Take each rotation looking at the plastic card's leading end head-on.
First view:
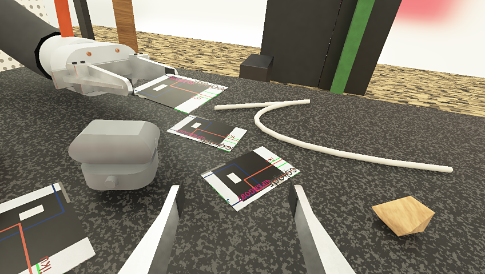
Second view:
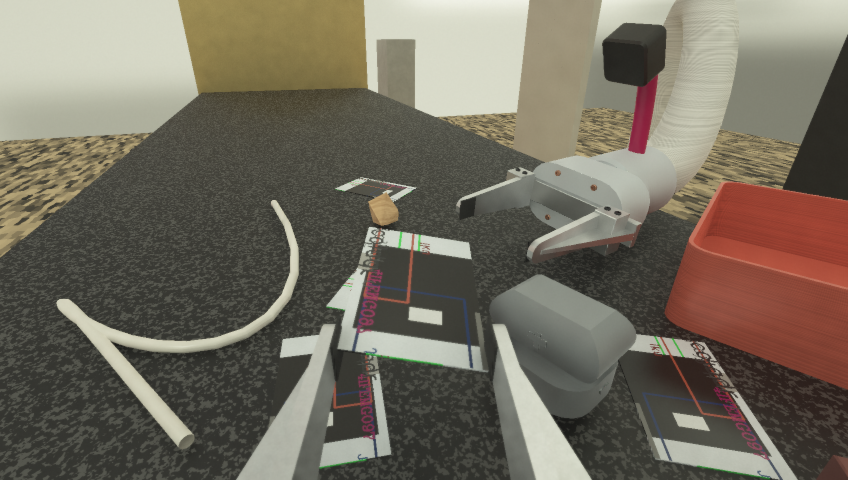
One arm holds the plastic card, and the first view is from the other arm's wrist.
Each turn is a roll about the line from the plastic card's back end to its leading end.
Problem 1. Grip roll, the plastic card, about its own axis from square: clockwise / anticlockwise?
Anticlockwise
